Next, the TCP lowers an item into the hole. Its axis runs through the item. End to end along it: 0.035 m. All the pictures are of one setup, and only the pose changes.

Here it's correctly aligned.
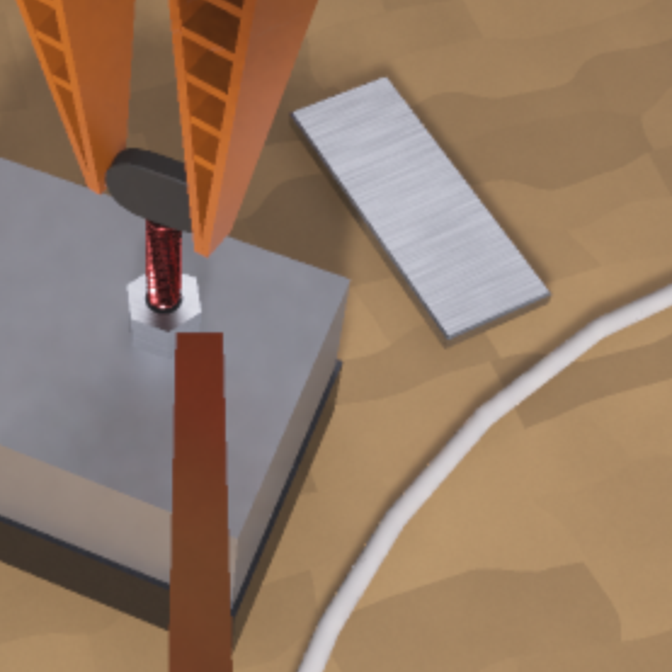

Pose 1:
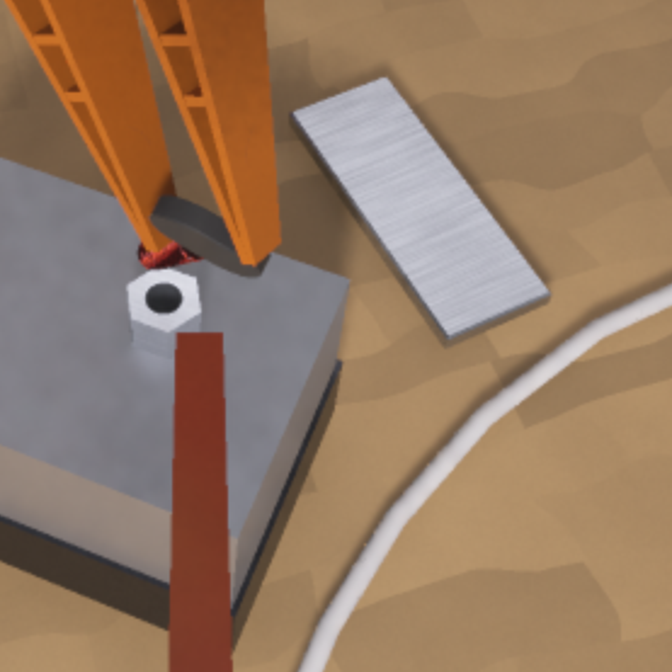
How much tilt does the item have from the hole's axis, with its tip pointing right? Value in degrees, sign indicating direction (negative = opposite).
-17
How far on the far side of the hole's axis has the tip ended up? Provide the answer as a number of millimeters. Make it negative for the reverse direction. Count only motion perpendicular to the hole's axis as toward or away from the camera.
0.5
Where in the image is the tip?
(154, 253)
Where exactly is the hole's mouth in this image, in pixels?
(163, 298)

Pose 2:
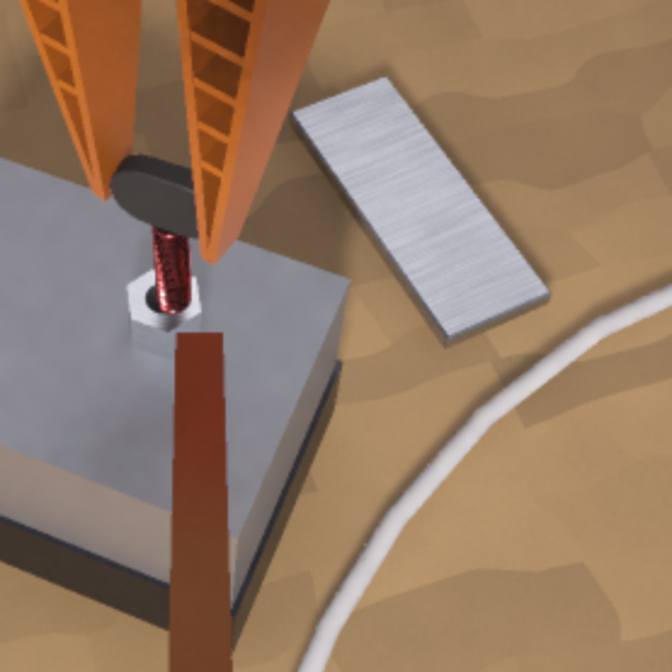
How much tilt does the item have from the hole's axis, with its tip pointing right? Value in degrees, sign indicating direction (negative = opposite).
2
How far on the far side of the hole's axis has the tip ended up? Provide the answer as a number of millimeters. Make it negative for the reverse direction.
-3.0
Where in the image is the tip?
(174, 299)
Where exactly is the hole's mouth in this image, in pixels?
(163, 298)

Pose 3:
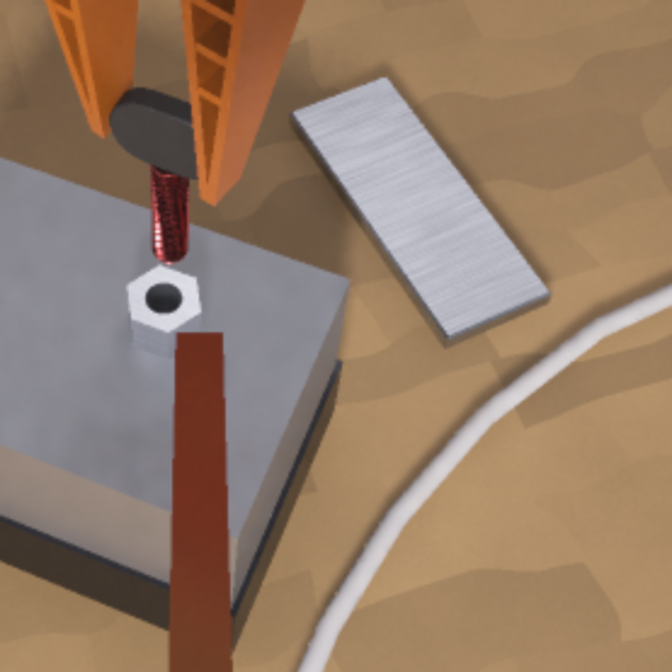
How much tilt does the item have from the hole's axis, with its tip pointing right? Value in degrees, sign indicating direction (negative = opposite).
0
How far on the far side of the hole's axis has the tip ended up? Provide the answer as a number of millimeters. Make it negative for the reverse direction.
-0.9
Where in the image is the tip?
(170, 249)
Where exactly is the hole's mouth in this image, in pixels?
(163, 298)
